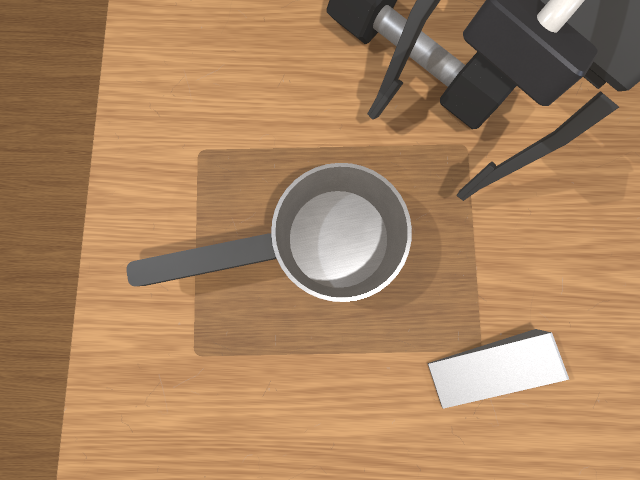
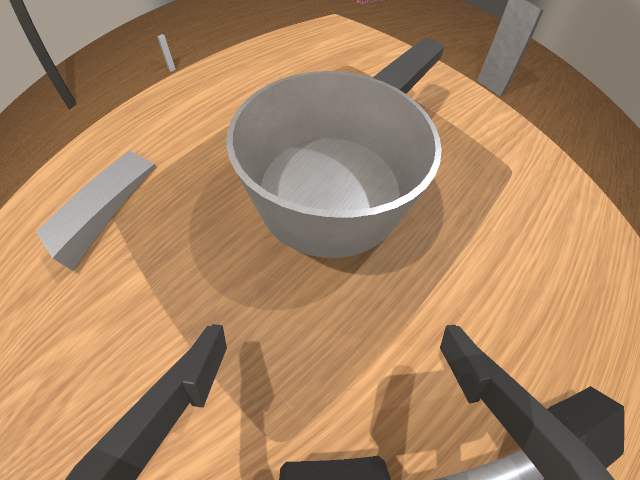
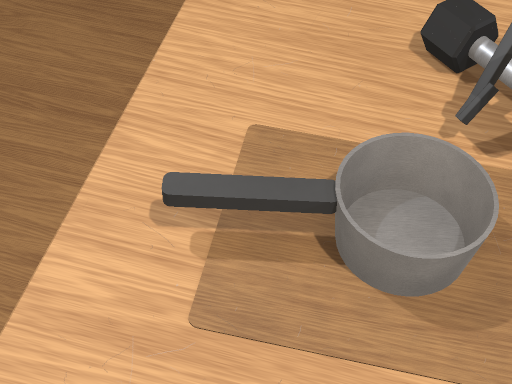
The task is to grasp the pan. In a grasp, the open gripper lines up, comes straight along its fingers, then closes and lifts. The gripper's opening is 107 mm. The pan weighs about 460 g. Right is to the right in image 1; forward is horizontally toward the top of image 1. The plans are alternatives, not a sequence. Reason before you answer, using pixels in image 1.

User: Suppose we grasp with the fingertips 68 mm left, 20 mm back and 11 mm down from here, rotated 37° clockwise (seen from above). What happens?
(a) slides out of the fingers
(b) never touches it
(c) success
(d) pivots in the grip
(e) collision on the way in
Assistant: Open fingertips: (336, 127) and (354, 231)
Their height above the table: 18 mm
Way in: a finger hits the pan at (409, 216).
Answer: e

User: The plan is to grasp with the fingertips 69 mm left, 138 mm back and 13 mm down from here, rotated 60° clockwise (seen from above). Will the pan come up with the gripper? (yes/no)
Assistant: Open fingertips: (331, 354) and (357, 244)
Their height above the table: 15 mm
Way in: a finger hits the pan at (410, 240).
Answer: no
